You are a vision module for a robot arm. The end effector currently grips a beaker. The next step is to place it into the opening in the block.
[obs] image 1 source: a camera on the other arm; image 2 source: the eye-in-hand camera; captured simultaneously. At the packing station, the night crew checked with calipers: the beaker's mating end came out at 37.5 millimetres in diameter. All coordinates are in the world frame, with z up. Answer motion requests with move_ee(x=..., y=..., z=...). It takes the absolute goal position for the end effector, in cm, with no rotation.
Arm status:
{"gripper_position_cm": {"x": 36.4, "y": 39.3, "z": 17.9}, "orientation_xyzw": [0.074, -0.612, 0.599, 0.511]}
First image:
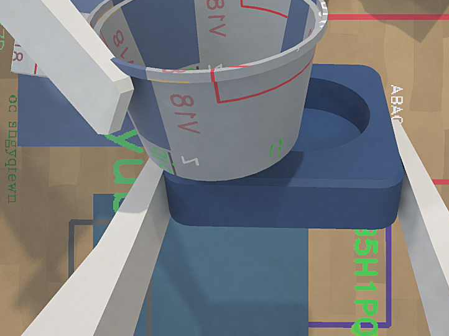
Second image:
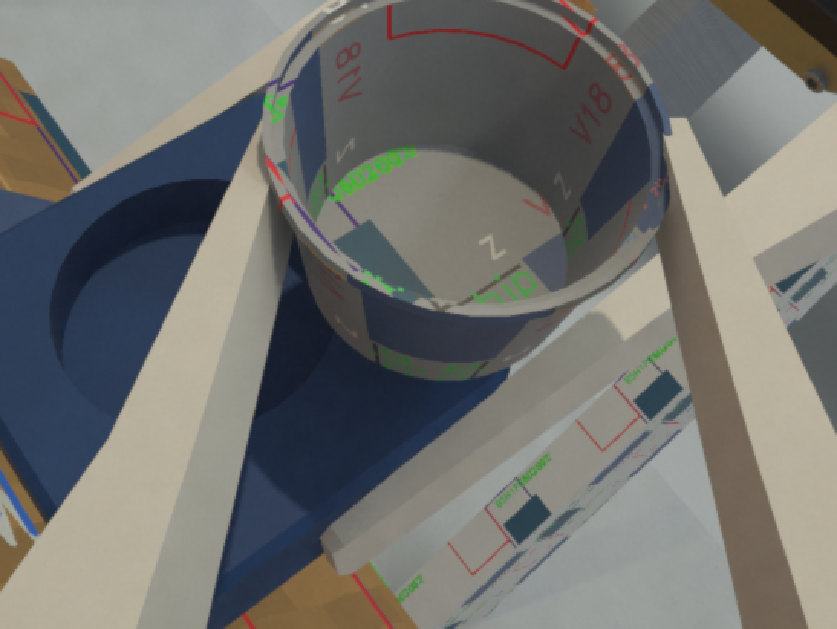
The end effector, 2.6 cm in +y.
move_ee(x=36.4, y=41.9, z=17.9)
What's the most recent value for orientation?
[0.074, -0.612, 0.599, 0.511]
